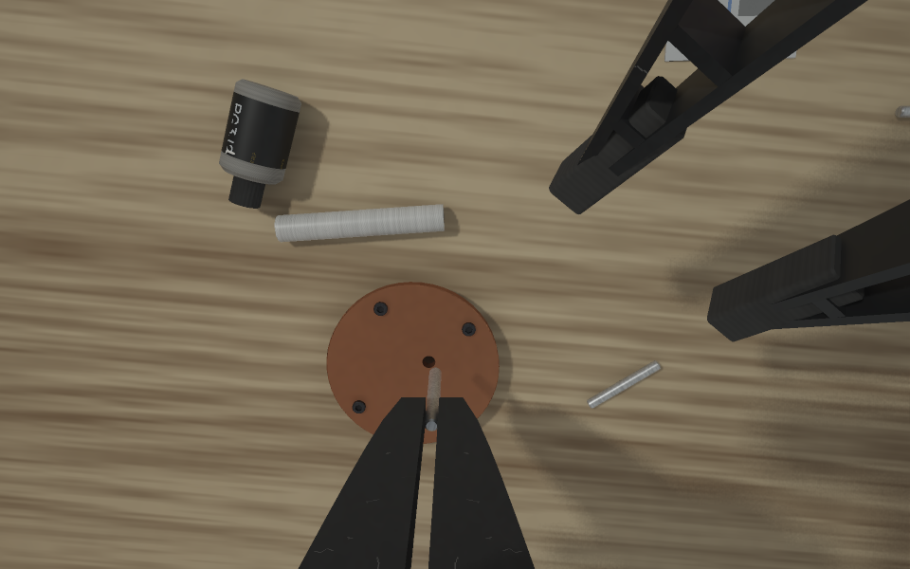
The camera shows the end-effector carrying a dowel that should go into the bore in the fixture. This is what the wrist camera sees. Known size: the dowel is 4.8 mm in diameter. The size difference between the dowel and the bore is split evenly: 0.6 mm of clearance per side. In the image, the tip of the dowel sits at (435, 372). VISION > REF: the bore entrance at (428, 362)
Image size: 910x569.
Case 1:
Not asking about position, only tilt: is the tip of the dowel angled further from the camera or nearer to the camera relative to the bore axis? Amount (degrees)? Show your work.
If it were straight, the dowel would be seen about 25° from end-on
It's seen about 28° from end-on
Its back end leans 28 - 25 = 3° further from the camera, so its tip points nearer to the camera
Answer: nearer, 3°

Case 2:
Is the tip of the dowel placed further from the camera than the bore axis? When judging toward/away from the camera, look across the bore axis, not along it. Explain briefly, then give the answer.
Tip at (435, 372), bore at (428, 362)
Gap along the axis ≈ 29.6 mm
Pushed straight in, it lands at (437, 344)
Its miss has a component of 18.1 px nearer to the camera
Scale that way ≈ 2.04 px/mm
Offset = 18.1 / 2.04 = 8.9 mm
Answer: no

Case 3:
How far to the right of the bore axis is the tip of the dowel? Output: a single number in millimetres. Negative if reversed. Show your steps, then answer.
Tip at (435, 372), bore at (428, 362)
Gap along the axis ≈ 29.6 mm
Pushed straight in, it lands at (437, 344)
Its miss has a component of 7.1 px to the right
Scale that way ≈ 2.2 px/mm
Offset = 7.1 / 2.2 = 3.2 mm
Answer: 3.2

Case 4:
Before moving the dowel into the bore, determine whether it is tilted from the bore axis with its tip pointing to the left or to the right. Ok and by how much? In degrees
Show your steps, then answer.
Tip at (435, 372)
30 mm back along its center line: (432, 412)
If it were straight, that would be at (432, 408)
The difference has a component of 0.4 px to the right
At about 2.86 px/mm, that's 0.4 / 2.86 = 0.1 mm
Its back end leans asin(0.1 / 30) = 0° that way
Answer: 0°

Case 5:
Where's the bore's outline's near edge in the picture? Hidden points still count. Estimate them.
(429, 356)

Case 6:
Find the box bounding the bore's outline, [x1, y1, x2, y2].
[422, 356, 435, 367]

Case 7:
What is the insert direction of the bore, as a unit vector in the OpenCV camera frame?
[0.00, -0.27, 0.96]

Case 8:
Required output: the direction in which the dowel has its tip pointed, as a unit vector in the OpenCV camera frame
[0.00, -0.32, 0.95]
